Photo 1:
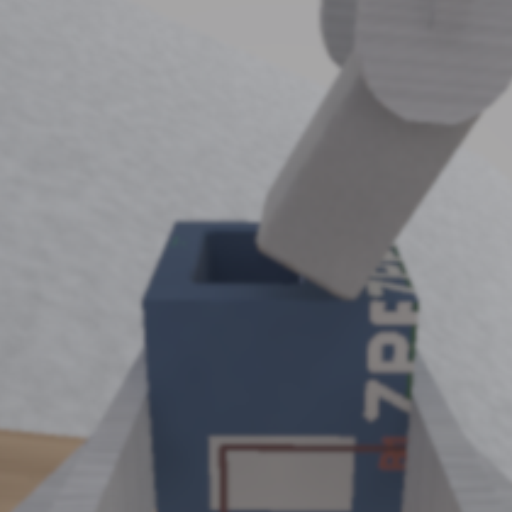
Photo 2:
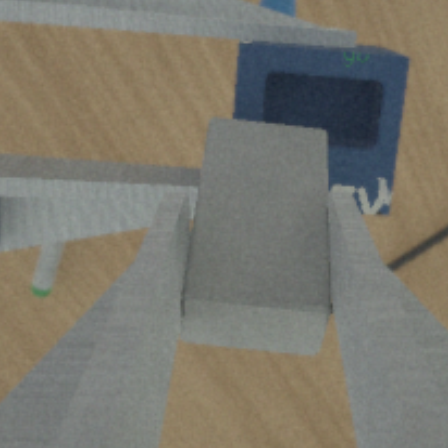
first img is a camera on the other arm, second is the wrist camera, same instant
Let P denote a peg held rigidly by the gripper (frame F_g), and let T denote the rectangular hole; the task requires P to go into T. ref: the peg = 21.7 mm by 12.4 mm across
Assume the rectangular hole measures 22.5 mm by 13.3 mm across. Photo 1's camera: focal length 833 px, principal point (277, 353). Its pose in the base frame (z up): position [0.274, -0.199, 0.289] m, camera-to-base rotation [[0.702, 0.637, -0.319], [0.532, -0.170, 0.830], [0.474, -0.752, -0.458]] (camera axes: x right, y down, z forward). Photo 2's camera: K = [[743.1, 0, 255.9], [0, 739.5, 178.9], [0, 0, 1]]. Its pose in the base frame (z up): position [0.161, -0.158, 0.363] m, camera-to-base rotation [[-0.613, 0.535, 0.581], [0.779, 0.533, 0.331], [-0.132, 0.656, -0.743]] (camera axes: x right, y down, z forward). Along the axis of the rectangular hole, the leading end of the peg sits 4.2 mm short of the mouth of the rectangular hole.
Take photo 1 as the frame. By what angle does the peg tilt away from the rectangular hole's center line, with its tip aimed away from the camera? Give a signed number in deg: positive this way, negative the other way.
1
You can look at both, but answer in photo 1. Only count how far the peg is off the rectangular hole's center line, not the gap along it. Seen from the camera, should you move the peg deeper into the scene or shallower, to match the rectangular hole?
Deeper
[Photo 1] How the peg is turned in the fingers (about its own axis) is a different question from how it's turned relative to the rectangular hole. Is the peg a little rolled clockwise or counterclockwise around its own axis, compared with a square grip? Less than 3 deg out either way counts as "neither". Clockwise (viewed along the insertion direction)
clockwise
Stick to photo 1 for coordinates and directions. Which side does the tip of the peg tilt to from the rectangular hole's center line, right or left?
left
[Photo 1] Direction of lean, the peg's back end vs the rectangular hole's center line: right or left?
right
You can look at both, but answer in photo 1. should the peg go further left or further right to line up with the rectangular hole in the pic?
further left
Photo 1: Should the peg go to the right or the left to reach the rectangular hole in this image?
The left
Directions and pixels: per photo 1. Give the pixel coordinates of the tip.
(304, 247)
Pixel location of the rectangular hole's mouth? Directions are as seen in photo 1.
(249, 253)
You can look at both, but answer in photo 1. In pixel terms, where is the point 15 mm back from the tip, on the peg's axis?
(375, 135)
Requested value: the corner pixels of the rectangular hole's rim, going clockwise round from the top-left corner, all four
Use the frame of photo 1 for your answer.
(206, 228), (298, 229), (302, 283), (190, 282)
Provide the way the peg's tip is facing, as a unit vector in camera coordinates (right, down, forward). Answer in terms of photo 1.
[-0.51, 0.77, 0.38]
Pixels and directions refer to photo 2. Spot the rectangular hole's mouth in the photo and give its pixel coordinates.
(322, 111)
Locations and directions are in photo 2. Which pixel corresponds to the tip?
(265, 146)
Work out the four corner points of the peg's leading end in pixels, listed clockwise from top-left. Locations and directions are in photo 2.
(212, 117), (323, 129), (314, 173), (209, 161)
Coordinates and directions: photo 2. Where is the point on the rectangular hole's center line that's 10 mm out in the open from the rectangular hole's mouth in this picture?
(327, 119)
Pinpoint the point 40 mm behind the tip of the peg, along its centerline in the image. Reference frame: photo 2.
(253, 323)
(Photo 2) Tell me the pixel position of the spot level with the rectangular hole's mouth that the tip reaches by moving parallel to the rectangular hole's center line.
(264, 141)
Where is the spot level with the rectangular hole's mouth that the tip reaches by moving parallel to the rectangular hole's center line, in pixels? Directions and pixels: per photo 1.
(303, 280)
